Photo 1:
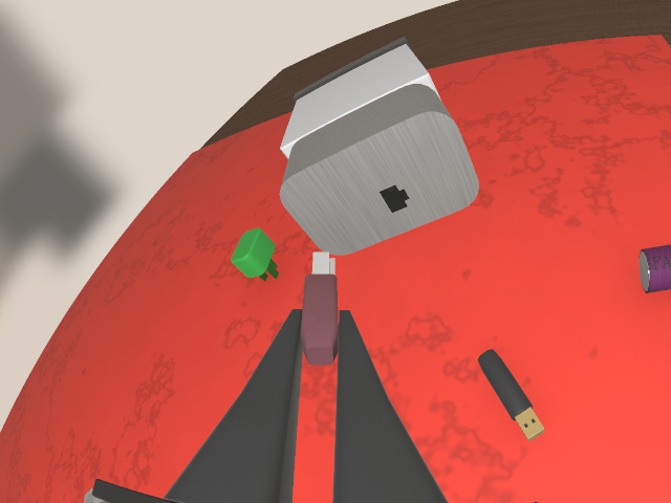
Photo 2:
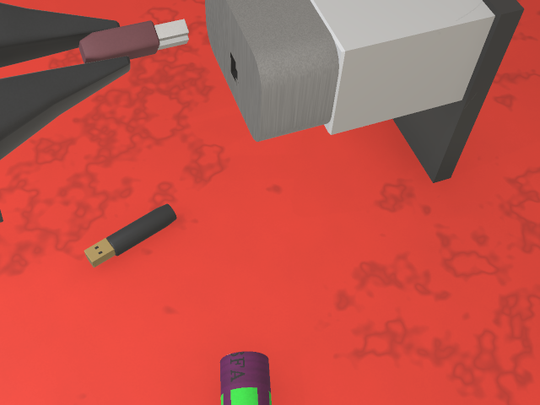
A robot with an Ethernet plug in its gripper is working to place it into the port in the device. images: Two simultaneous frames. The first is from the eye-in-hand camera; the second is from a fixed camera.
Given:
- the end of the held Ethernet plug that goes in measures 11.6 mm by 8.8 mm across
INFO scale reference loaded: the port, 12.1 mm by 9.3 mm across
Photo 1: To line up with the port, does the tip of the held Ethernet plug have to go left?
no
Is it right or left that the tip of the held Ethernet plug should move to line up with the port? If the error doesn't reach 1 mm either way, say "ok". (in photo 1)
right
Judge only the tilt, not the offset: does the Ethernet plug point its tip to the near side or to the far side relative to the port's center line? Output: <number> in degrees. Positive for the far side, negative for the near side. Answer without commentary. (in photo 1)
7
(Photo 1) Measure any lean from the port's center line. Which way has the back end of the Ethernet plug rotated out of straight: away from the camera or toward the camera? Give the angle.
Toward the camera, 7°
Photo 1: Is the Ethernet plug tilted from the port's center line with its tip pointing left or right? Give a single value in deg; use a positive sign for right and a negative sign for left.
-3
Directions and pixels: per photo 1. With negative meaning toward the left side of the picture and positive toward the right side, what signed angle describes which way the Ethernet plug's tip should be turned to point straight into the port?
+3°
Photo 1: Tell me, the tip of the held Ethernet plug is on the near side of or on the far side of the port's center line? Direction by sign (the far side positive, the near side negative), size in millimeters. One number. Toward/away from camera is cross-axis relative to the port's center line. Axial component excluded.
23.5
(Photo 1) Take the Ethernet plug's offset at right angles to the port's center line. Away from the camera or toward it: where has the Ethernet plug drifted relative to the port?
Away from it
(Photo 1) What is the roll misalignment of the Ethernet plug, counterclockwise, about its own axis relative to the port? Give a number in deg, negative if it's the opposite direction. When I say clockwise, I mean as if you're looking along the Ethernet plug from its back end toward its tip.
-30
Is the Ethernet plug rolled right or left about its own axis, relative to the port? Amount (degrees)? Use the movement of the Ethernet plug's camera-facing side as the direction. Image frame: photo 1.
30° right
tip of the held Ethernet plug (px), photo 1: (321, 262)
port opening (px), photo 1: (393, 199)
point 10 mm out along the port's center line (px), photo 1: (396, 214)
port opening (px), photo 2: (233, 67)
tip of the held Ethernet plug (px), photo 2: (184, 30)
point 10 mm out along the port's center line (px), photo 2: (211, 72)
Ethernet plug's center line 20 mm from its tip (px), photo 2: (143, 39)
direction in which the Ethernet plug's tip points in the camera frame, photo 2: [0.89, -0.30, 0.35]
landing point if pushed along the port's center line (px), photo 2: (208, 25)
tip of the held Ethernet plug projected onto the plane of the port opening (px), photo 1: (323, 243)
